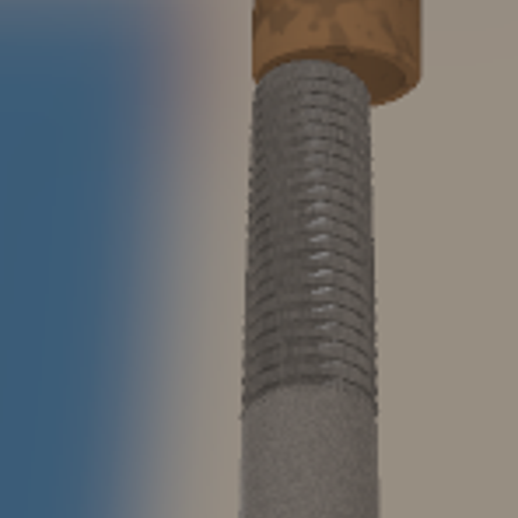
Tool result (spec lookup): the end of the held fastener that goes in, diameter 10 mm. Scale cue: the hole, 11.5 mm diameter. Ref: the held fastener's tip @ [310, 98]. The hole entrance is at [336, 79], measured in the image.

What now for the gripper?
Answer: Swing the held fastener's tail end 21 degrees away from the camera, pivoting on its tip. Move the held fastener 2 mm right. Then guide it straight in.
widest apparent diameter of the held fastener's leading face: 115 px
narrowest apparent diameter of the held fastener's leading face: 80 px
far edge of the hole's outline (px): [336, 106]
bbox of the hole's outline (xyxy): [268, 51, 405, 106]
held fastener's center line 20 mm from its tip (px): [310, 290]
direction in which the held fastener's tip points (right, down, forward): [0.01, -0.79, 0.61]
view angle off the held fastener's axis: 46 degrees
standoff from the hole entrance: 2 mm
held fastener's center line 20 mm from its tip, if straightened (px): [308, 331]
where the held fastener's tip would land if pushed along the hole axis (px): [311, 78]
